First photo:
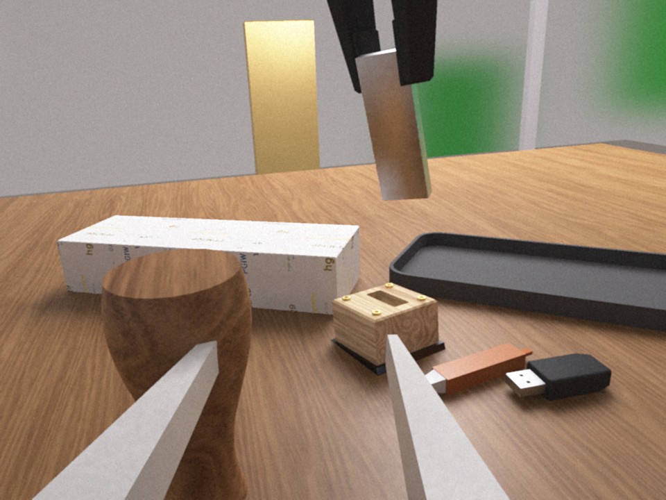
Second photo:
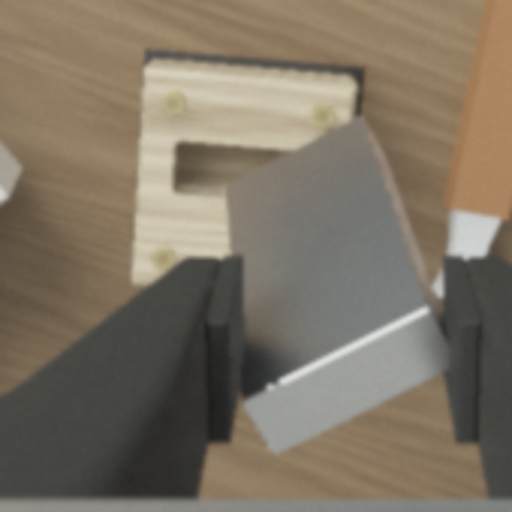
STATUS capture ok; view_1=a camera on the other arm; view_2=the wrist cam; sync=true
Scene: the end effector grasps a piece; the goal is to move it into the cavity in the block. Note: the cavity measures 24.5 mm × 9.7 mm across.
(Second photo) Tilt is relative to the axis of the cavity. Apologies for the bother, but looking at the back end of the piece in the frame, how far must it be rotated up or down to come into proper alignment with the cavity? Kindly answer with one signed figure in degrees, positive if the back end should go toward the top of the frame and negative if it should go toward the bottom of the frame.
+12°
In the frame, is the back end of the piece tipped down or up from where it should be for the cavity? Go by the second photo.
down
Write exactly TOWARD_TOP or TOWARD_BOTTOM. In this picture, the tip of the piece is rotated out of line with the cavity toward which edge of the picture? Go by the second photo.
TOWARD_TOP
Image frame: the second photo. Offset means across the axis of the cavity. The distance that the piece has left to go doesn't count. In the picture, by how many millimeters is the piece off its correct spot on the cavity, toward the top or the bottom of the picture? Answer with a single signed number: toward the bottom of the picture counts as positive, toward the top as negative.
-7.2 mm
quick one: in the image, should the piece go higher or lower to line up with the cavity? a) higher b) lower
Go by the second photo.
b
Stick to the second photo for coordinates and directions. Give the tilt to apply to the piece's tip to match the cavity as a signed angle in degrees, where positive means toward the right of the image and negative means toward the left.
+3°
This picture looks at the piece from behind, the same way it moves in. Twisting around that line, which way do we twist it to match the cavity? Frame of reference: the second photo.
Clockwise.
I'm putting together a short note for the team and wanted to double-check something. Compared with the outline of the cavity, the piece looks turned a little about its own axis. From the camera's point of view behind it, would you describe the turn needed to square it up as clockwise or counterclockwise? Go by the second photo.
Clockwise
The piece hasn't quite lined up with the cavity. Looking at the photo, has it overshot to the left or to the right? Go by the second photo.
It has overshot to the right.
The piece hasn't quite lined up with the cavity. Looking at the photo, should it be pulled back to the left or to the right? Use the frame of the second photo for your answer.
It should be pulled back to the left.
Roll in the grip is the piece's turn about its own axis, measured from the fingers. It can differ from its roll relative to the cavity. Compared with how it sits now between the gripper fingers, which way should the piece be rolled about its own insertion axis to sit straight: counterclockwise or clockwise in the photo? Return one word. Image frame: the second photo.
clockwise
